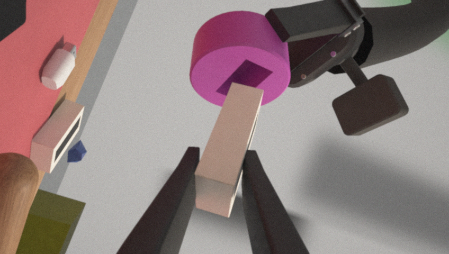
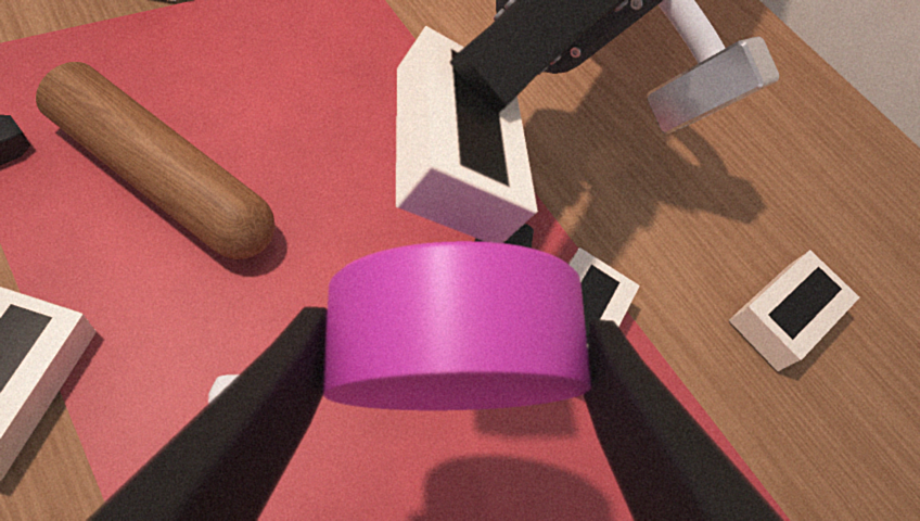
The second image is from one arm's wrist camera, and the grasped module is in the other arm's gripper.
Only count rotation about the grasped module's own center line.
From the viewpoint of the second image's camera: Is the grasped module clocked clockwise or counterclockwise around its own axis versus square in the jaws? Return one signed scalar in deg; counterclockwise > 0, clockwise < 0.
1
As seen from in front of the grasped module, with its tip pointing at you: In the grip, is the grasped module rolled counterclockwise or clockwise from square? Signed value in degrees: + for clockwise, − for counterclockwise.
-1
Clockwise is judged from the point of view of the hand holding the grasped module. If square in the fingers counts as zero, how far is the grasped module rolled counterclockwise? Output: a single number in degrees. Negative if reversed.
-1
